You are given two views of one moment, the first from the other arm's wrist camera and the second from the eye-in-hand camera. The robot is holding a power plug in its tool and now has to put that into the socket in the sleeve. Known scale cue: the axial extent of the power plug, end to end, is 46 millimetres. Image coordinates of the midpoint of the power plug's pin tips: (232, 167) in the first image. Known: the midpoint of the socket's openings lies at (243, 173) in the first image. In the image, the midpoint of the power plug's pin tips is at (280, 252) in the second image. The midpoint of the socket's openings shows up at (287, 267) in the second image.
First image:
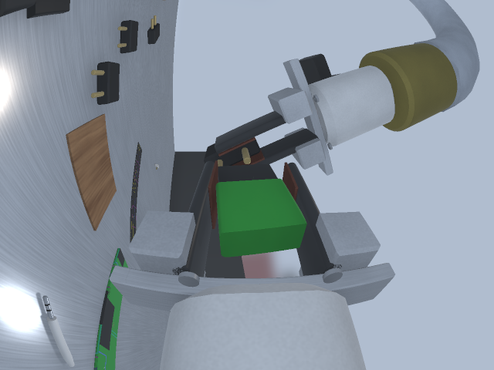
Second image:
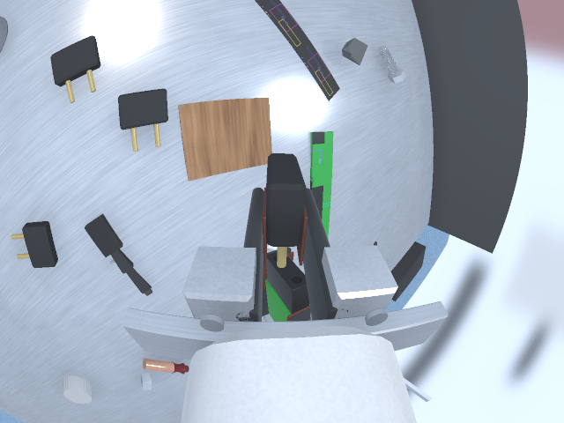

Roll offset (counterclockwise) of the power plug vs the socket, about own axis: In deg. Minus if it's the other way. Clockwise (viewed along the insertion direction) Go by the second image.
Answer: -26
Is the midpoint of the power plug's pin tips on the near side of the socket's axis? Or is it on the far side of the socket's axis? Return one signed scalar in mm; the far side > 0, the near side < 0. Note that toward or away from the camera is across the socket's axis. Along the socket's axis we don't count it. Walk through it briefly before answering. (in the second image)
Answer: The second image: tip at (280, 252), socket at (287, 267)
The first image: tip at (232, 167), socket at (243, 173)
Let g be the gap along the axis, d the offset away from the second image's camera, and s the offset to the right in the second image
s ≈ -3.0 mm
In the second image it looks 7.9 mm out along the axis: 0.74 g + 0.67 d + 0.01 s = 7.9
In the first image it looks -5.3 mm across the axis (right is positive): -0.98 d + 0.19 s = -5.3
Solving: g = 6.3 mm, d = 4.8 mm
So: 4.8
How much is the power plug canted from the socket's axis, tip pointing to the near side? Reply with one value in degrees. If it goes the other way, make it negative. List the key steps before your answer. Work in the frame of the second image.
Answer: Tip at (280, 252)
30 mm back along its center line: (282, 199)
If it were straight, that would be at (278, 198)
The difference has a component of 1.5 px to the near side
At about 0.97 px/mm, that's 1.5 / 0.97 = 1.5 mm
Its rear end leans asin(1.5 / 30) = 3° that way, so its tip points to the far side
So: -3
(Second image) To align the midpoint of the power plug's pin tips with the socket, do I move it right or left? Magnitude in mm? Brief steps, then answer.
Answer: Tip at (280, 252), socket at (287, 267)
Gap along the axis ≈ 6.3 mm
Pushed straight in, it lands at (281, 261)
Its miss has a component of 5.8 px left
Scale that way ≈ 1.94 px/mm
Offset = 5.8 / 1.94 = 3.0 mm
So: 3.0 mm right
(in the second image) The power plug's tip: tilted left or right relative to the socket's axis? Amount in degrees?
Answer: 3 degrees left
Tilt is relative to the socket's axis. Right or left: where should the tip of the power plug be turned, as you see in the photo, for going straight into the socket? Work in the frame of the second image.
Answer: right
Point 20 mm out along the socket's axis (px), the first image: (239, 158)
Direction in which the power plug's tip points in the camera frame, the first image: [0.09, 0.50, -0.86]
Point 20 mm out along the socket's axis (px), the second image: (286, 235)
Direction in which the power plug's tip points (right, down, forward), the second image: [-0.03, 0.86, 0.51]
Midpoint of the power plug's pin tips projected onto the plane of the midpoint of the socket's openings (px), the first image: (234, 173)
